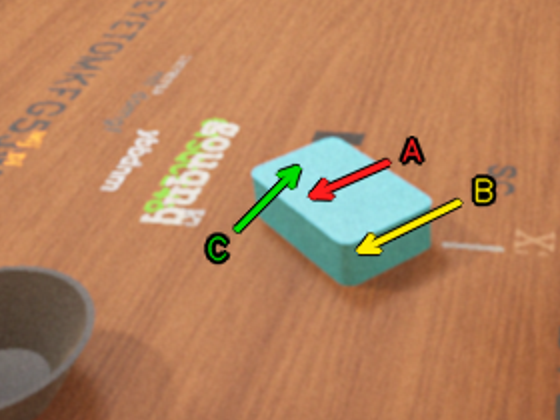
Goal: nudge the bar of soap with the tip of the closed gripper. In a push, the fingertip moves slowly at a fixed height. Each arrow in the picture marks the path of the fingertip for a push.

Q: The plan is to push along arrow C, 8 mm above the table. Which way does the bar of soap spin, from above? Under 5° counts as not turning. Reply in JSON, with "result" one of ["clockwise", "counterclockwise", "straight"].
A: {"result": "clockwise"}
